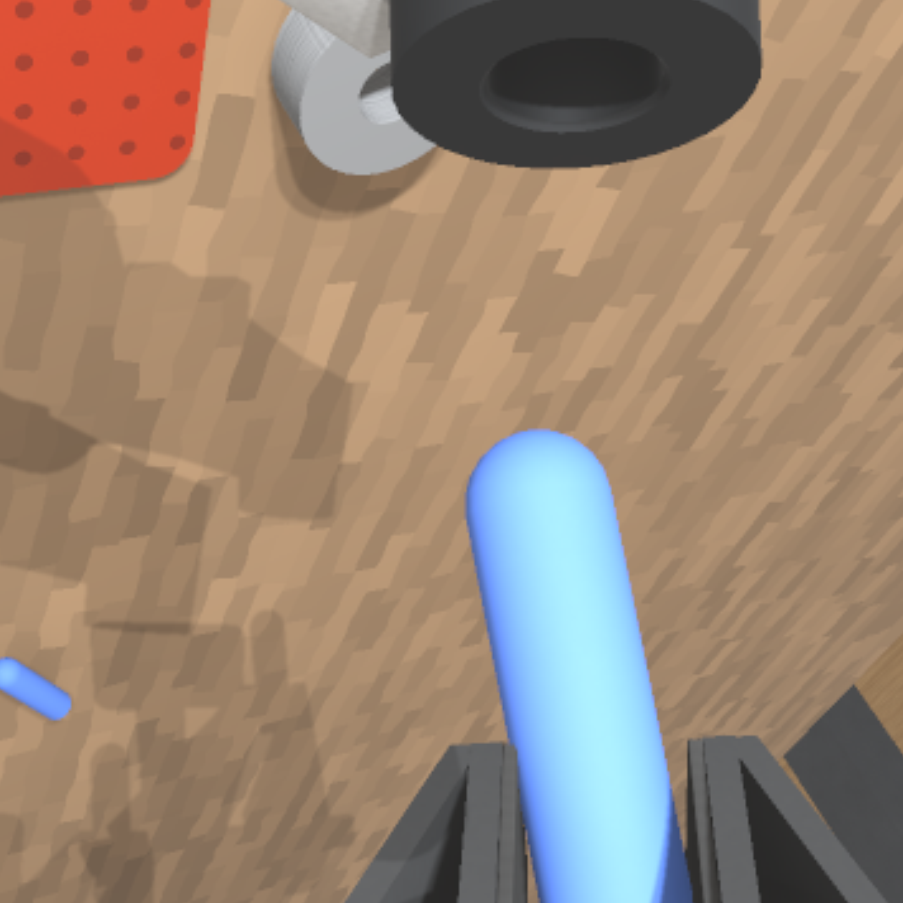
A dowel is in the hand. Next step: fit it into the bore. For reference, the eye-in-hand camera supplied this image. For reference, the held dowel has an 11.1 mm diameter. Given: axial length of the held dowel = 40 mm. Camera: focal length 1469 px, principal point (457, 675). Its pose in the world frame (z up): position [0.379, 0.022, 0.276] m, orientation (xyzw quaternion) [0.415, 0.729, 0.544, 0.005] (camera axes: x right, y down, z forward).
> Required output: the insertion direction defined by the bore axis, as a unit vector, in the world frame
[-0.54, 0.00, -0.84]
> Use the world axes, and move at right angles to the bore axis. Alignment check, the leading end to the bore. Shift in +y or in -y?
+y
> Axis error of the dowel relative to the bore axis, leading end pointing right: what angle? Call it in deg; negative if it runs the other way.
-9
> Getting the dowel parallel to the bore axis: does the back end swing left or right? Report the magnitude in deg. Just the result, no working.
9 deg left
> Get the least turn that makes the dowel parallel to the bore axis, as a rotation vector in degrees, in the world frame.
[5, 8, -3]
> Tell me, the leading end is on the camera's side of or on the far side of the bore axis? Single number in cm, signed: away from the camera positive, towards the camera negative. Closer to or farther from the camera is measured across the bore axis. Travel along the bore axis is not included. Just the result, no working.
0.0
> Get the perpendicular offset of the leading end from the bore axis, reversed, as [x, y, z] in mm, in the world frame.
[-3.4, 2.3, 2.1]
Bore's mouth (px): (574, 88)
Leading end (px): (524, 434)
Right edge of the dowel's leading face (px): (538, 431)
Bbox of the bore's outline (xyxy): [487, 42, 662, 129]
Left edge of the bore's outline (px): (487, 93)
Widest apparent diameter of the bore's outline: 176 px
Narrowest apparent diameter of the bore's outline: 86 px
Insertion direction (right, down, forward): [-0.02, -1.00, 0.10]
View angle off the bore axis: 63 deg
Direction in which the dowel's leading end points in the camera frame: [-0.18, -0.98, 0.10]
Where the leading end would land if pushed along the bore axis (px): (514, 93)
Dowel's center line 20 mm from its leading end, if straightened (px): (531, 698)
